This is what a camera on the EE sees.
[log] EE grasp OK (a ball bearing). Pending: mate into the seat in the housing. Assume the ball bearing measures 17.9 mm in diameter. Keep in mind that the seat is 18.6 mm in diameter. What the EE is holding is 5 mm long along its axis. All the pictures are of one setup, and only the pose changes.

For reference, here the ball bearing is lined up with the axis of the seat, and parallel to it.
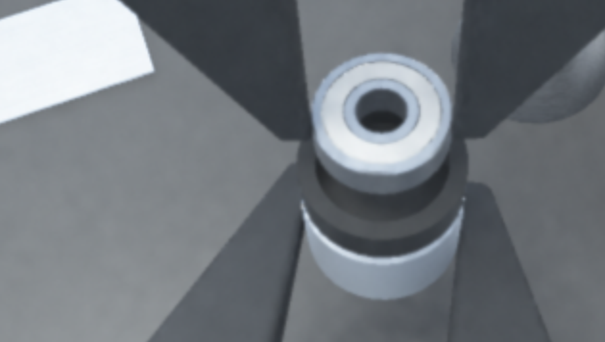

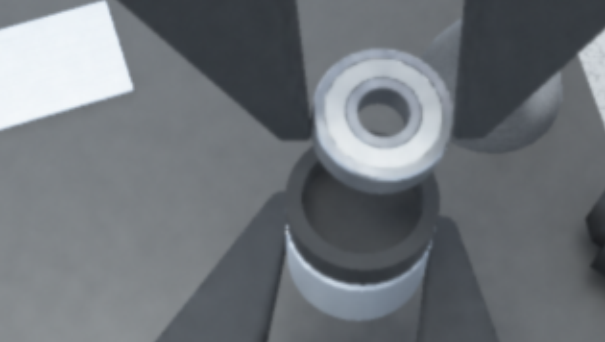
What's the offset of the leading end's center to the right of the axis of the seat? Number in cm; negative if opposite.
0.1
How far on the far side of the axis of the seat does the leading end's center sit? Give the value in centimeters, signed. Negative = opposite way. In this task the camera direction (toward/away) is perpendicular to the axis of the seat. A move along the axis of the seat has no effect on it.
-0.1
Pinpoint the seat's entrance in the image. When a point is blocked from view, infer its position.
(362, 197)
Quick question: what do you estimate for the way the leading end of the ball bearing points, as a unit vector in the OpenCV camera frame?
[-0.05, 0.34, 0.94]
